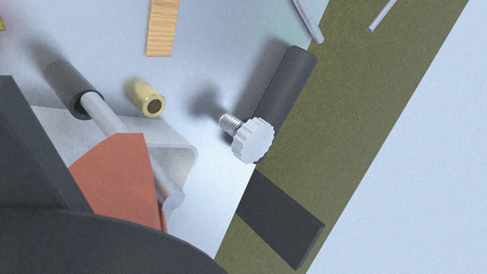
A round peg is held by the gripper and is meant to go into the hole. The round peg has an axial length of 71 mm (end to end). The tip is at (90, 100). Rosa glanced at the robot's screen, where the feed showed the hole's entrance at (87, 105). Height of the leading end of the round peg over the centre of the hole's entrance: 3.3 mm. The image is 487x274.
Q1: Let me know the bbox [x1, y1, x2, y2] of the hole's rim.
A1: [75, 95, 99, 115]
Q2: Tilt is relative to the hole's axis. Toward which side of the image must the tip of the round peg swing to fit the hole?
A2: Left
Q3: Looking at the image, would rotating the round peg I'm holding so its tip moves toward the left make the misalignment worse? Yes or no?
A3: No
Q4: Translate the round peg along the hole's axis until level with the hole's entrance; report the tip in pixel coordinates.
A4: (87, 97)
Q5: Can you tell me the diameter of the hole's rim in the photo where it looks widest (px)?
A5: 24 px
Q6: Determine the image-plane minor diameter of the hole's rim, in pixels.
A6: 20 px
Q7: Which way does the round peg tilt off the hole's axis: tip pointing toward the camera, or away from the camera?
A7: toward
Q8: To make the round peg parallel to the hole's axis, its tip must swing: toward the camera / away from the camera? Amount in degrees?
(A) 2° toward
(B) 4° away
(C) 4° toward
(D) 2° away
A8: D
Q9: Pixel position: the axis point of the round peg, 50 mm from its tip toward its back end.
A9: (143, 164)
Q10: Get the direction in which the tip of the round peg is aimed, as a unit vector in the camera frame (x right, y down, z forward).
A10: [-0.65, -0.53, 0.54]
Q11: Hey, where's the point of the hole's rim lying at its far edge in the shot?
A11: (94, 113)
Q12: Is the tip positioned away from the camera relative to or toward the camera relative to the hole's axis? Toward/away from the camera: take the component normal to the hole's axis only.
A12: toward
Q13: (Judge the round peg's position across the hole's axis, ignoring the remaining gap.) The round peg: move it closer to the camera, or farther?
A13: Farther
